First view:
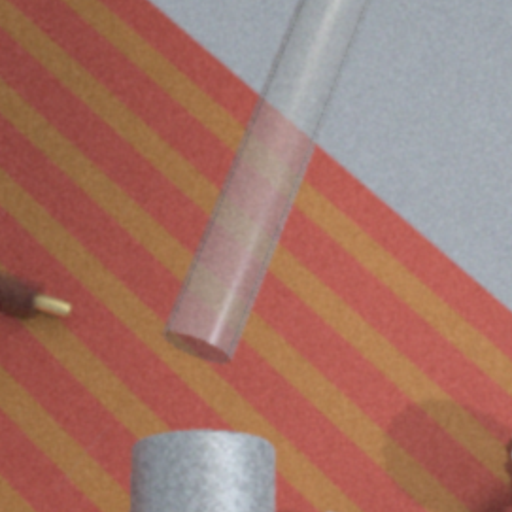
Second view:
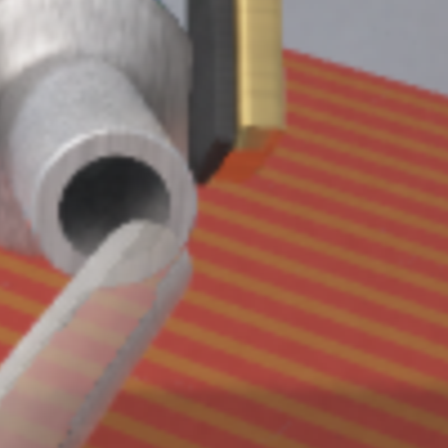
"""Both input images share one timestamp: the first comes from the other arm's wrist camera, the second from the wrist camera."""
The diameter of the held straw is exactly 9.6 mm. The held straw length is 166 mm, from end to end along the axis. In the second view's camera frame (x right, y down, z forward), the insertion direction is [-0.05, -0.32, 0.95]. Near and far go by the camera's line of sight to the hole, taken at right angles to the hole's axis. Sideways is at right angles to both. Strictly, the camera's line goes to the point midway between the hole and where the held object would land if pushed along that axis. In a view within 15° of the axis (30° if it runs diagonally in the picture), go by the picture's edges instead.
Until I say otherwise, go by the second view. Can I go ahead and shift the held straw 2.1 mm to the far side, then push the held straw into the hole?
No. That move goes the wrong way. Swing the held straw's rear end 16 degrees right and 13 degrees to the far side, pivoting on its tip. Shift the held straw 2.1 mm to the near side. Then guide it straight in.
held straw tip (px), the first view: (196, 347)
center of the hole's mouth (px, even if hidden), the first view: (203, 446)
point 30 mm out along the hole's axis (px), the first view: (204, 224)
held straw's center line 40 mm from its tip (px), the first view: (300, 86)
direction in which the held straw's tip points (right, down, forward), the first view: [-0.35, 0.90, -0.27]
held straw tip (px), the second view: (144, 267)
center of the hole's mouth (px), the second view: (114, 209)
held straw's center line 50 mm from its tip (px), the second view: (36, 411)
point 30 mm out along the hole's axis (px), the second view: (166, 303)
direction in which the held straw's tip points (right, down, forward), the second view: [0.30, -0.24, 0.92]
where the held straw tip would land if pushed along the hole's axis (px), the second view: (121, 226)
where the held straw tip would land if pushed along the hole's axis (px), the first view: (195, 450)
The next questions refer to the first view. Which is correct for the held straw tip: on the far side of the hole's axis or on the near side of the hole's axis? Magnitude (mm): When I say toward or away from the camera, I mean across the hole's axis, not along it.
far side, 1.9 mm
